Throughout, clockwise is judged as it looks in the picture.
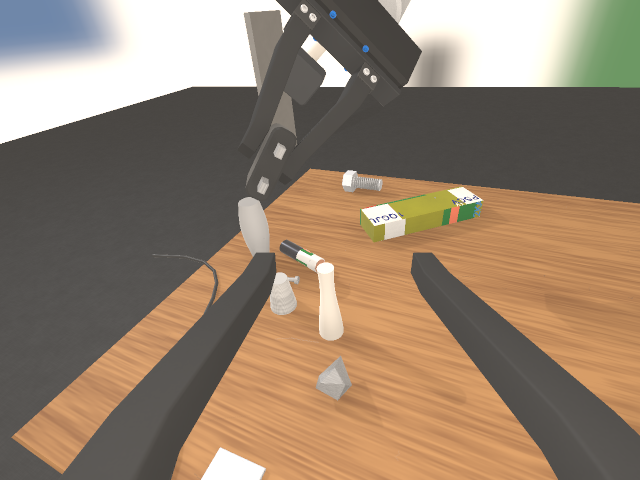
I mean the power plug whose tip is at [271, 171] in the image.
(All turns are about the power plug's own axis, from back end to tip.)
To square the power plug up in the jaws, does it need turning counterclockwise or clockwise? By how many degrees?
Clockwise, 10°
